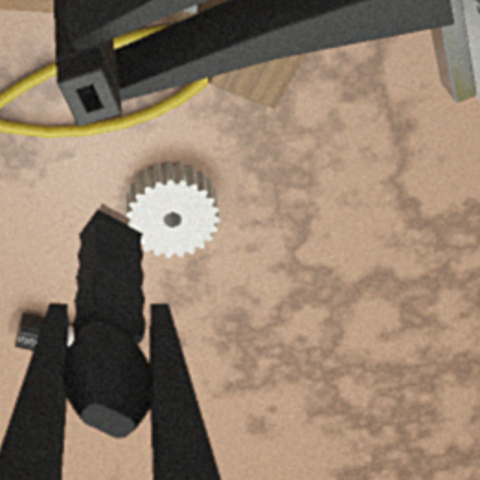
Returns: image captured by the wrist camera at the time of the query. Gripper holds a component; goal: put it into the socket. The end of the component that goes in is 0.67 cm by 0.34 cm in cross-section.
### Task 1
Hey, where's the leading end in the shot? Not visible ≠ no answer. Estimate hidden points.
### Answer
[111, 216]

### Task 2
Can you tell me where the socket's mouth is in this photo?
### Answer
[89, 98]

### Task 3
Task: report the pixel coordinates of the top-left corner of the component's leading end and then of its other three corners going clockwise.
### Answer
[101, 202], [129, 217], [120, 229], [92, 214]

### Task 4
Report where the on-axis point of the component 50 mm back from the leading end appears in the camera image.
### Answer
[108, 388]

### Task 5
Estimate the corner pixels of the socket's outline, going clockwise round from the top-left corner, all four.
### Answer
[74, 89], [93, 83], [104, 108], [86, 113]

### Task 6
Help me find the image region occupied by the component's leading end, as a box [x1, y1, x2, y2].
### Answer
[92, 202, 129, 229]

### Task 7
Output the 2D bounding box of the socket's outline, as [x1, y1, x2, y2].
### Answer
[74, 83, 104, 113]

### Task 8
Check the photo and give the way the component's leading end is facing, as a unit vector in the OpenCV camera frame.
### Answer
[0.00, -0.42, 0.91]

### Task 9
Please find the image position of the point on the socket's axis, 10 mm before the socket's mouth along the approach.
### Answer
[92, 129]

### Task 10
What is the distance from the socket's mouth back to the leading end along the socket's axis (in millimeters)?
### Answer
26.0 mm

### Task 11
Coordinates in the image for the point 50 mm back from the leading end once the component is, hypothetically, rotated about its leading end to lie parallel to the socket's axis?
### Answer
[131, 438]

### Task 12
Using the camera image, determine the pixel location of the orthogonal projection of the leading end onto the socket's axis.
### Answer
[96, 183]

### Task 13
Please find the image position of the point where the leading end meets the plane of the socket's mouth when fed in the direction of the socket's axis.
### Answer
[103, 131]

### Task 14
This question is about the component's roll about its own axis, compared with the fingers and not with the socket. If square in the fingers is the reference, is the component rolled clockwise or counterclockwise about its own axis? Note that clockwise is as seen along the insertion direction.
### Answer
clockwise

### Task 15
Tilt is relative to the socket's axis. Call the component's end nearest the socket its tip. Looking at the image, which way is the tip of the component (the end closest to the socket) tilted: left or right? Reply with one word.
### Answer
right

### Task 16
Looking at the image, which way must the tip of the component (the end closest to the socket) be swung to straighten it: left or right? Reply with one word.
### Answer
left

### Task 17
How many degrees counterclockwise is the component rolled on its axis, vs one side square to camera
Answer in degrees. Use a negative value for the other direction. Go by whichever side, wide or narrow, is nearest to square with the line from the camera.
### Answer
-31

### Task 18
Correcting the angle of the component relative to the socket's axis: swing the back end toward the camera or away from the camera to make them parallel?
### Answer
away

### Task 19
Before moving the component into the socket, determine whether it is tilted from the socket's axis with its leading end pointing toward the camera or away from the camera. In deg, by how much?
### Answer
away, 14°

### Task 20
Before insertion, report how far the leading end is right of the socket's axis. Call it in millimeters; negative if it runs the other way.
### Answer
2.4

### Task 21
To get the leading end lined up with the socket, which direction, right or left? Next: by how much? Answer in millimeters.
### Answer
left, 2.4 mm

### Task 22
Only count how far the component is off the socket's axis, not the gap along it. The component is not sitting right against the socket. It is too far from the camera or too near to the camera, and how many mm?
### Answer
Too far from the camera, by 9.8 mm.

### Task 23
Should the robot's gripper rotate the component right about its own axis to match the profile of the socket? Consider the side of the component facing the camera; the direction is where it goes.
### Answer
yes

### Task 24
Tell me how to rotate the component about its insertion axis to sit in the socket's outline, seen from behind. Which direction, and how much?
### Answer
Clockwise, 39 degrees

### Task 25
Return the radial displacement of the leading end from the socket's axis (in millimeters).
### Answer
10.1 mm
